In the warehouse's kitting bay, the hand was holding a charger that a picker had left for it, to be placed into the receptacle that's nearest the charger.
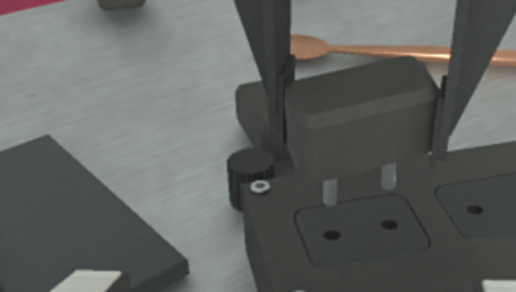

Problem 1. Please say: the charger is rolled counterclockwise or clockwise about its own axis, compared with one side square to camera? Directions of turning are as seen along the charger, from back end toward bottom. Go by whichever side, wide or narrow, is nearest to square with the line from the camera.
counterclockwise
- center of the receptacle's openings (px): (361, 229)
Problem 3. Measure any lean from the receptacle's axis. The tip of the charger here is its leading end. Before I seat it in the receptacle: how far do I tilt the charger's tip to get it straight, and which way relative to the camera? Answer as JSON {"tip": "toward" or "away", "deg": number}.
{"tip": "toward", "deg": 13}
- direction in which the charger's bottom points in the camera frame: [-0.02, 0.72, 0.70]
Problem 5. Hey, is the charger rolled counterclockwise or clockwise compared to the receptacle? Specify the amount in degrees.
counterclockwise, 3°
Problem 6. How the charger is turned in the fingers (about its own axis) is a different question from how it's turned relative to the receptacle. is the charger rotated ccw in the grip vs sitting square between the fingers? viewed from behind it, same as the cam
yes
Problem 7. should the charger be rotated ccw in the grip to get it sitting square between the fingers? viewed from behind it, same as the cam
no
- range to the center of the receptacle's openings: 26.0 cm
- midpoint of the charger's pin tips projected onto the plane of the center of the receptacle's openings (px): (358, 224)
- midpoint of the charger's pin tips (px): (359, 193)
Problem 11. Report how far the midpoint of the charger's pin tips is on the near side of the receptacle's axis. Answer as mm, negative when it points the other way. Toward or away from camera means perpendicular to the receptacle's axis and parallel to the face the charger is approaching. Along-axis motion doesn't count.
-2.2
